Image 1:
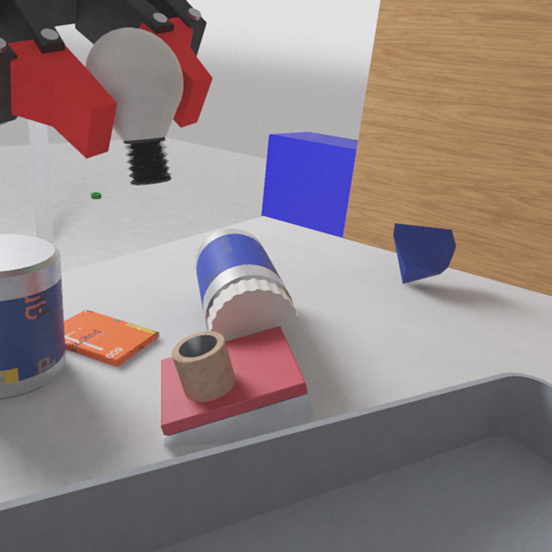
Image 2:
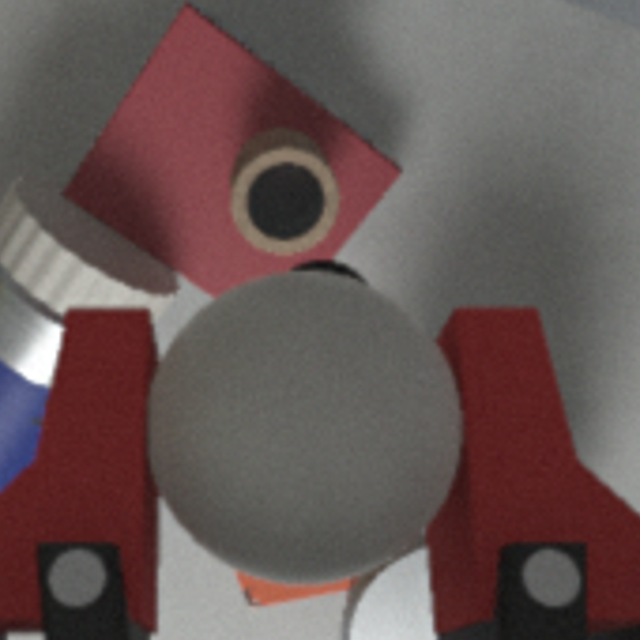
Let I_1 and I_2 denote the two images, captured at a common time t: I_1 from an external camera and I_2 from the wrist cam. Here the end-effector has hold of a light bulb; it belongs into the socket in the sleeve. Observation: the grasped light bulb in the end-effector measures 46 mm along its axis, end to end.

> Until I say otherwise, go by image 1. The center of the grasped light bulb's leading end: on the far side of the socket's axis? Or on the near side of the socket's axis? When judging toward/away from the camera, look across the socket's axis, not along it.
Near side
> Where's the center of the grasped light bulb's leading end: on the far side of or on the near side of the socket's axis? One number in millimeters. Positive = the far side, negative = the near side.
-3.3
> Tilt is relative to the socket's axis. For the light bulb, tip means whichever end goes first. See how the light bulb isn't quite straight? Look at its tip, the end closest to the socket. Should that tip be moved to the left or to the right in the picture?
Right
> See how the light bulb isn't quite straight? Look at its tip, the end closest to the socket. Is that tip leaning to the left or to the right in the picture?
Left
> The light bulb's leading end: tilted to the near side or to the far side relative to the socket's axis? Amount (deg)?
5° to the near side
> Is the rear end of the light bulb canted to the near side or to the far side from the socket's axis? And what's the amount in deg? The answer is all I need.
5° to the far side
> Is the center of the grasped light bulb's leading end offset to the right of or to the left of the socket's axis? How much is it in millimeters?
1.5 mm right
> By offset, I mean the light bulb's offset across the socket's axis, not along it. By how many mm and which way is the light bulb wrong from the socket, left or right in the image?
1.5 mm right
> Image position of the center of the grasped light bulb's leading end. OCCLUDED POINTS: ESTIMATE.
(151,182)
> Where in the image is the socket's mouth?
(197,345)
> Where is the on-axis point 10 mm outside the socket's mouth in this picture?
(191,324)
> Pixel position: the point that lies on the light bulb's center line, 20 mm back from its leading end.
(141,119)
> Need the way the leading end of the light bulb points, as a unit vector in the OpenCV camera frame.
[0.09, 0.95, 0.31]
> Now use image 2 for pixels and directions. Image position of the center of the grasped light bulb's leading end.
(322,309)
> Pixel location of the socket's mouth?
(285,202)
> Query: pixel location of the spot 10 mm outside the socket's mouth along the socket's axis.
(289,216)
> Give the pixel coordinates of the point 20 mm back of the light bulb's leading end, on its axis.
(310,376)
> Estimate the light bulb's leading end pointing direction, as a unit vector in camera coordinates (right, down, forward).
[0.16, -0.44, 0.88]
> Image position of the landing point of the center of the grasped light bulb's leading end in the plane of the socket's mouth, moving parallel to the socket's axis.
(288,183)
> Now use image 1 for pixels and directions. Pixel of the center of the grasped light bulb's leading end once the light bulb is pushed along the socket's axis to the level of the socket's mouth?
(203,348)
